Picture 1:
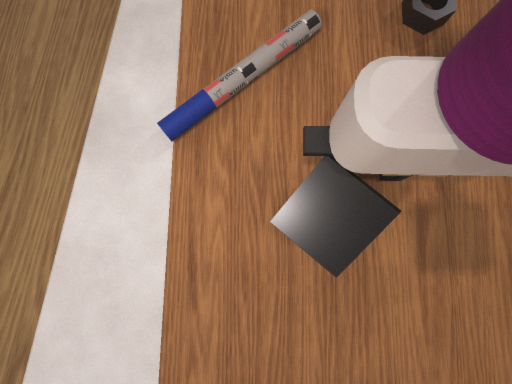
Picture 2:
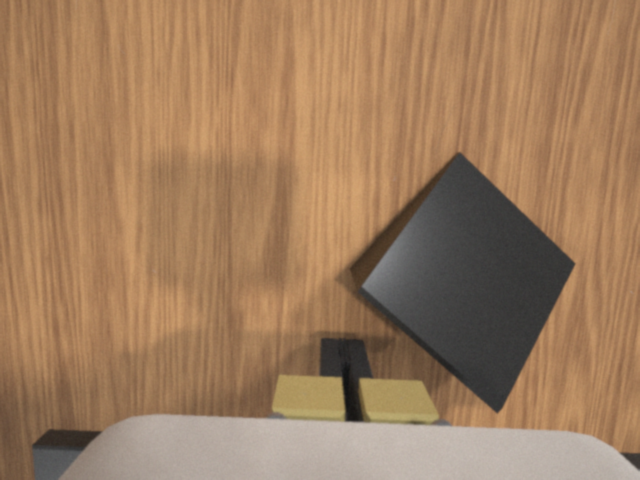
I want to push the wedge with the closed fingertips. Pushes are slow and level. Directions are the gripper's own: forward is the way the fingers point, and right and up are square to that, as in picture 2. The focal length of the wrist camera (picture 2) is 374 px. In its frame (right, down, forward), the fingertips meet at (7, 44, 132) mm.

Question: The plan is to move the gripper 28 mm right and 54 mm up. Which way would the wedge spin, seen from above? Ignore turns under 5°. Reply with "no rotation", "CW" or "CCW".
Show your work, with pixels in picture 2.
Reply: The push goes from (340, 364) to (433, 216).
In picture 2, it goes mostly up.
The center of mass is at (454, 287).
The push's line passes left of the center of mass.
Pushing up, left of the center of mass, turns it clockwise.
Answer: CW
